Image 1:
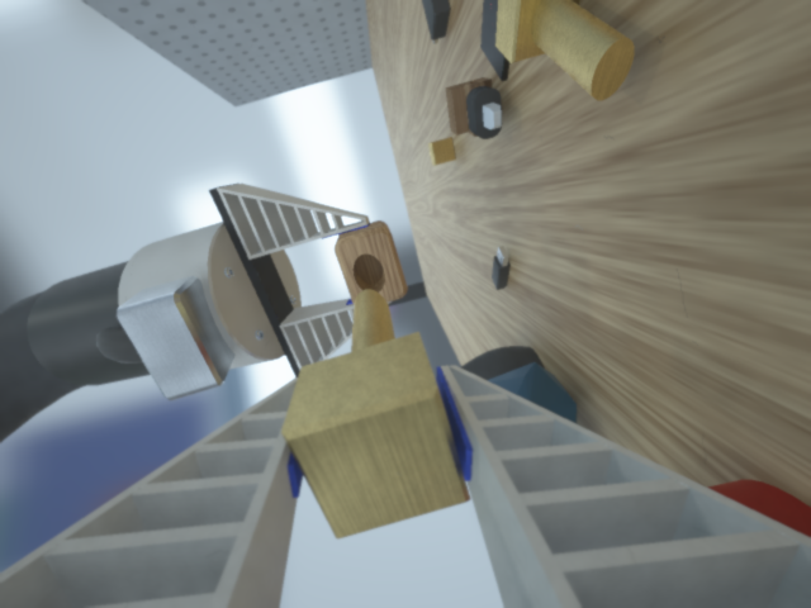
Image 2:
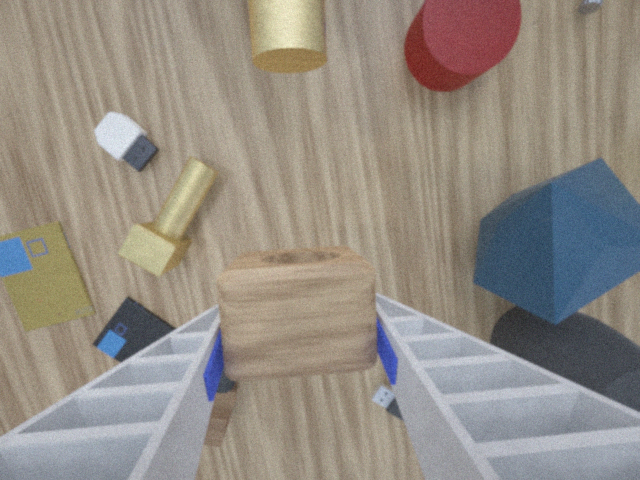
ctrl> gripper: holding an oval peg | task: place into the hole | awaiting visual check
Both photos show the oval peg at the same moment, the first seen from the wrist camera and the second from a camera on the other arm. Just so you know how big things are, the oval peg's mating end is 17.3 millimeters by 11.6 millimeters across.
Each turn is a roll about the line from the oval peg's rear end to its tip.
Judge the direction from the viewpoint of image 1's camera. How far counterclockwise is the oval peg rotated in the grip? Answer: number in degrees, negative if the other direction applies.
14

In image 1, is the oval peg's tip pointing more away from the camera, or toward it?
Away
